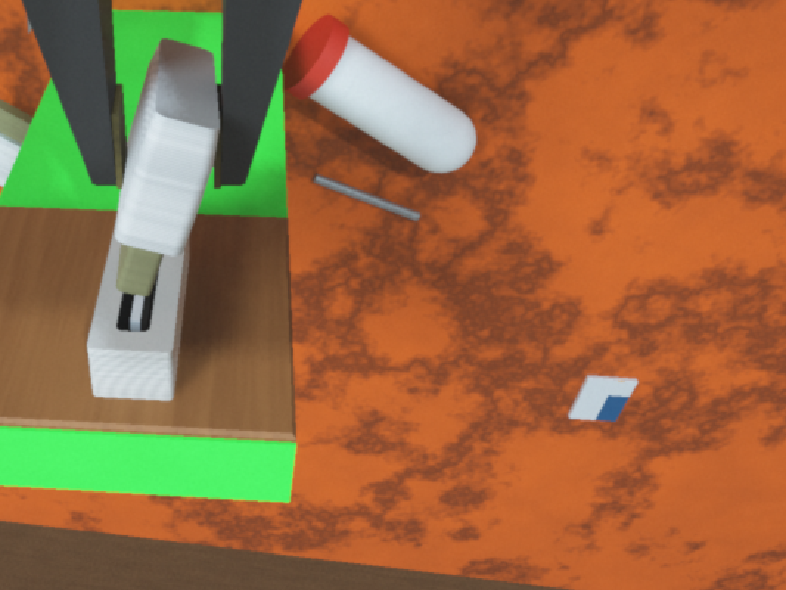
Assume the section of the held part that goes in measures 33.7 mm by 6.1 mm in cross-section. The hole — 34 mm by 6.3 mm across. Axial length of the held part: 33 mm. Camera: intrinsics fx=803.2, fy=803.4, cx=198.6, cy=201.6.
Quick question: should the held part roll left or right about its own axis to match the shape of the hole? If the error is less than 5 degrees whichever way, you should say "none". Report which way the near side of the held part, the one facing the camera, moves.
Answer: none
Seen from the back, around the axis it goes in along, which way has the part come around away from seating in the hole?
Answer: Counterclockwise
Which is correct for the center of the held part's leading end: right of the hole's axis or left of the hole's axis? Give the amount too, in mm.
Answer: left, 0.8 mm
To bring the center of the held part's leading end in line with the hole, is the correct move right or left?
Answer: right
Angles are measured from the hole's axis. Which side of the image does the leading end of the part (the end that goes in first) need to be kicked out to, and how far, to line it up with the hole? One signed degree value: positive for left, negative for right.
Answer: -17°
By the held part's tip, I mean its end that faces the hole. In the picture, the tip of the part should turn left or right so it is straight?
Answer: right
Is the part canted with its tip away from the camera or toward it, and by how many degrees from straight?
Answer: Tip toward the camera, 4°
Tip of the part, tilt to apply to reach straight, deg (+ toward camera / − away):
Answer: -4°
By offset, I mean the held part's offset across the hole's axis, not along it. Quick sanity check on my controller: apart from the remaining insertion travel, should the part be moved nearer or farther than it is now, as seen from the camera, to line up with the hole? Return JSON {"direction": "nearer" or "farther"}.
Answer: {"direction": "farther"}
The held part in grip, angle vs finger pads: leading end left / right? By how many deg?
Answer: left, 17 degrees
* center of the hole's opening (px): (143, 269)
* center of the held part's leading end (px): (137, 239)
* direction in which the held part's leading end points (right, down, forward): [-0.29, 0.82, 0.50]
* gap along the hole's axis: 11.5 mm
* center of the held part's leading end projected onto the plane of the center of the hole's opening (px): (140, 284)
